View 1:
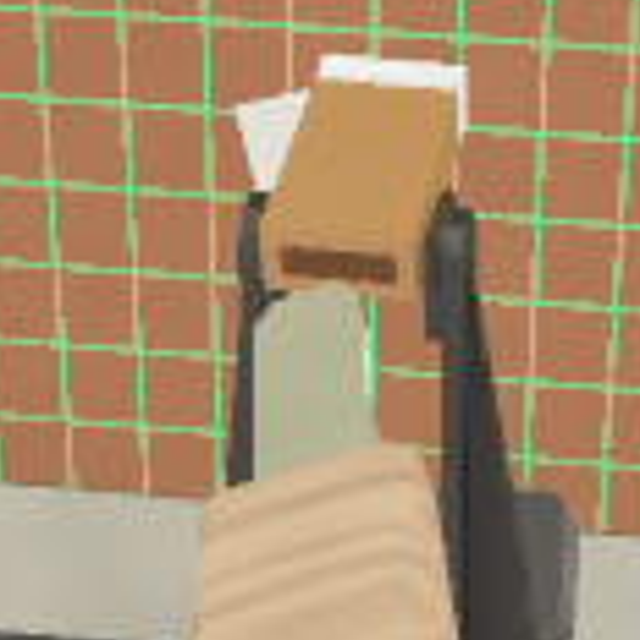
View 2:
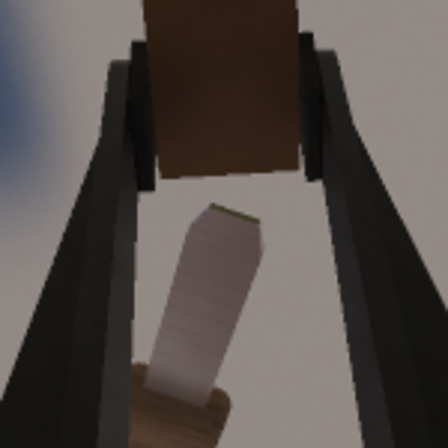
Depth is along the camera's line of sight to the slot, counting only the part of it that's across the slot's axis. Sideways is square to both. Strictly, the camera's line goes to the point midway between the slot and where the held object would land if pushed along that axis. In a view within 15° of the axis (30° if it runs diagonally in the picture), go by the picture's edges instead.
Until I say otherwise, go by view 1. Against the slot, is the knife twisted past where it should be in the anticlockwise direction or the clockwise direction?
anticlockwise
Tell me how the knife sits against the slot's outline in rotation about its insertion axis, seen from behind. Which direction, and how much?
Counterclockwise, 17 degrees
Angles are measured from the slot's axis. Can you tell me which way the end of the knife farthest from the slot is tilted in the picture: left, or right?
Right
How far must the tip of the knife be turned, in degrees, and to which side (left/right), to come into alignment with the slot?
7 degrees, right
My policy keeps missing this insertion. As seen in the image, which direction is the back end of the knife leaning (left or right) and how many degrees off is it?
Right, 7 degrees
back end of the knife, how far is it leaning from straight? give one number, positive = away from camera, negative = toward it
-19°
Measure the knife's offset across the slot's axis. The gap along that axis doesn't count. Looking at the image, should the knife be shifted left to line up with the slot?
No
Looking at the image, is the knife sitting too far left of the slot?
Yes
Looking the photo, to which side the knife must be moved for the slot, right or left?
Right
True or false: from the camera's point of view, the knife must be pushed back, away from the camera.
True
